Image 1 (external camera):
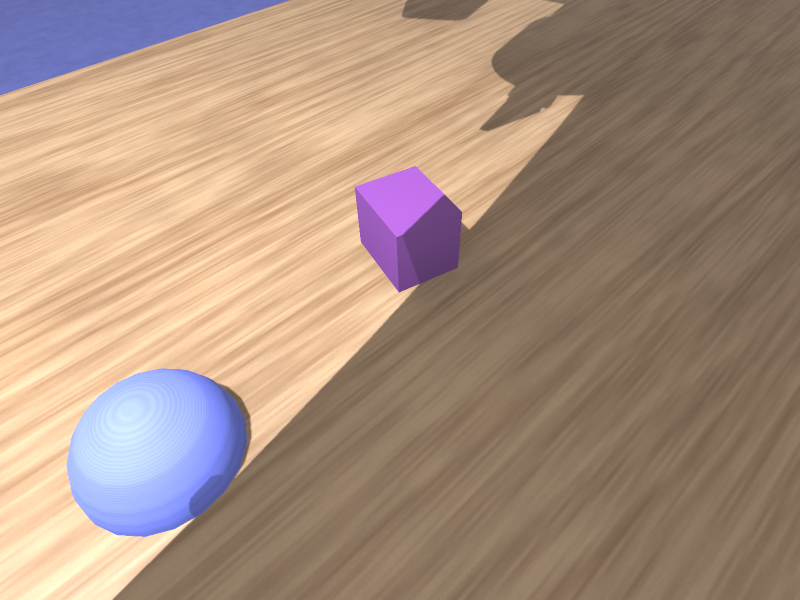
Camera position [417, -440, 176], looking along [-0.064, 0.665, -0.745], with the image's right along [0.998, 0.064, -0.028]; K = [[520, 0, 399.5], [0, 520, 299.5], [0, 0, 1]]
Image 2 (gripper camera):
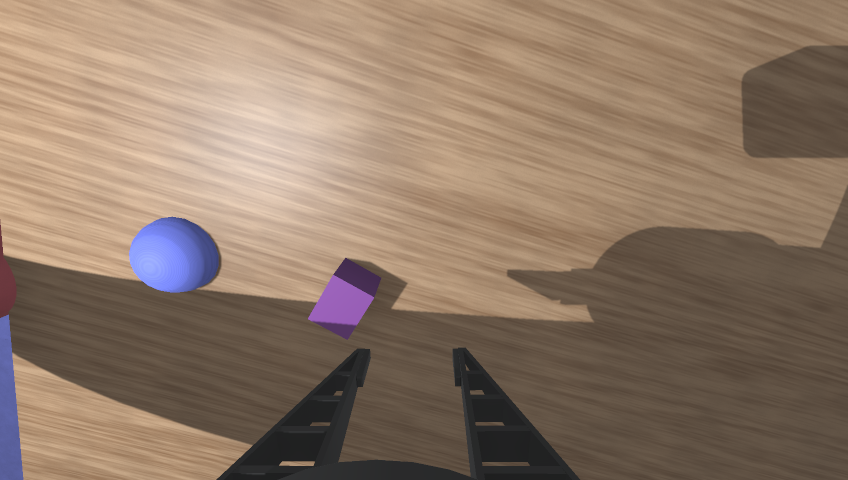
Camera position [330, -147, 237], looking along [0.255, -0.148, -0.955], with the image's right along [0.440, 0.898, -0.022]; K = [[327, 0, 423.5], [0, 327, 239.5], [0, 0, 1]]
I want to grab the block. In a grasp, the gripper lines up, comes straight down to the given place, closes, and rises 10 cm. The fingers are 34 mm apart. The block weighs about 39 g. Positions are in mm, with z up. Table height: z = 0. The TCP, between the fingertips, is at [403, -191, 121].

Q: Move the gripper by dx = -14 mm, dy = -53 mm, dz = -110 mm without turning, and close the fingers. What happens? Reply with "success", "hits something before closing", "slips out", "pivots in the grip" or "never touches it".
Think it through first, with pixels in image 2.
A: Open fingertips: [325, 273] and [370, 272]
Their height above the table: 11 mm
Way in: clear.
The fingers overlap it by 22 mm from their tips.
They meet a corner or a slope.
That's too steep for friction to hold.
Answer: slips out
